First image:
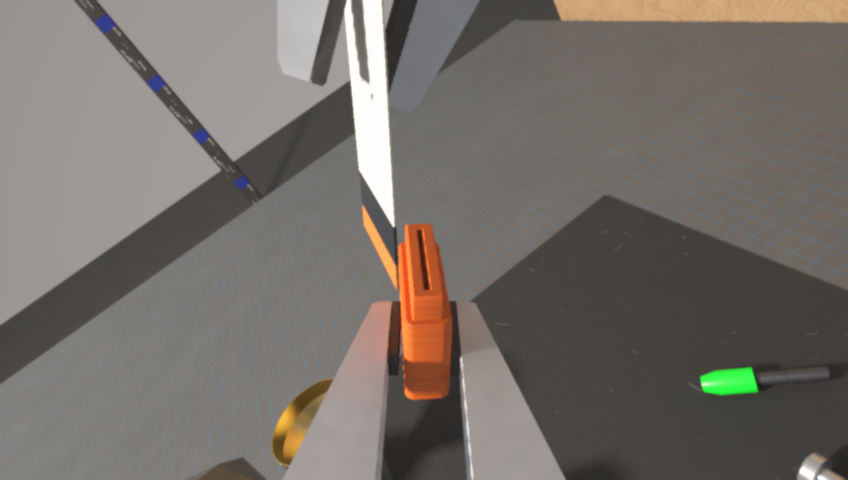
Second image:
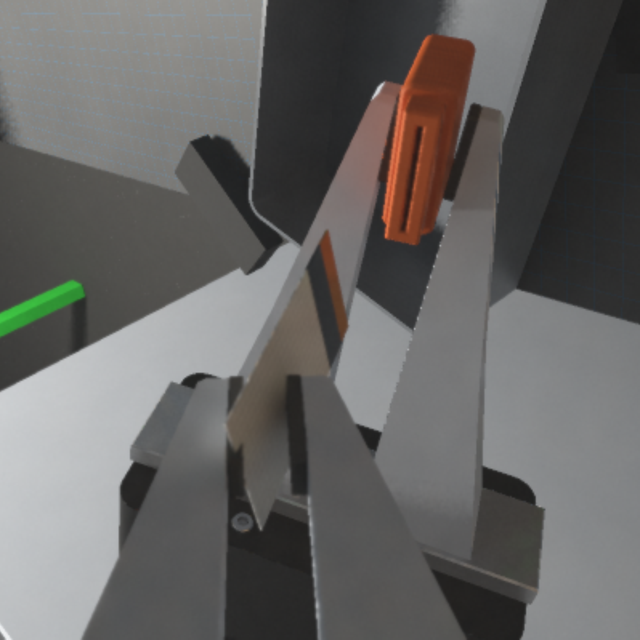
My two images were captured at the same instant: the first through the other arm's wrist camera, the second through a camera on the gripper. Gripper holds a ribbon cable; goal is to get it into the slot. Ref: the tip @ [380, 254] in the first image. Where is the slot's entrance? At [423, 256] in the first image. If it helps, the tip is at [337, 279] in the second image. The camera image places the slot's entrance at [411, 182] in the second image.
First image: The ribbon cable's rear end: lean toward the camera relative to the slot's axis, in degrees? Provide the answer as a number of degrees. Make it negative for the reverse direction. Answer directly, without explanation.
-1
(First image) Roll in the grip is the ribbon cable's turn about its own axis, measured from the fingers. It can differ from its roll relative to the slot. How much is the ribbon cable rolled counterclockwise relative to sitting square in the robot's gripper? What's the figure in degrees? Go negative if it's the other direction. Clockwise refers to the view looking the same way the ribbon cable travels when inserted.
12
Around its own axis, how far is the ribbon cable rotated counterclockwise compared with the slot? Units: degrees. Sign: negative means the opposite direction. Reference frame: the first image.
15
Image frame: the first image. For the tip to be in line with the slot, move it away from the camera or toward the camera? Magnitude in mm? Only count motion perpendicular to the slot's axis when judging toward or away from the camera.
away, 13.4 mm
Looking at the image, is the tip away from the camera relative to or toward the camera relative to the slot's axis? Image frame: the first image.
toward
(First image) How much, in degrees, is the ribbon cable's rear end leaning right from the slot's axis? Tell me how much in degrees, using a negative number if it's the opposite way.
-1
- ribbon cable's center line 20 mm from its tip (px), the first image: [370, 126]
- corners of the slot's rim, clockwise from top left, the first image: [417, 229], [421, 228], [430, 288], [424, 289]
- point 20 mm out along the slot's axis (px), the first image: [423, 156]
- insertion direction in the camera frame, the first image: [0.00, 0.83, 0.56]
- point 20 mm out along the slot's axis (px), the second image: [381, 263]
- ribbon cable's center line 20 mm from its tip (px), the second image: [295, 368]
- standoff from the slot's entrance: 10.3 mm
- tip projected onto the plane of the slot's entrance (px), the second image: [354, 240]
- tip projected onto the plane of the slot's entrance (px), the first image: [383, 306]
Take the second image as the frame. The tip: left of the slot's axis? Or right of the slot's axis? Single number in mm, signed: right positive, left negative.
-4.8
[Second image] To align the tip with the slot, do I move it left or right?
right
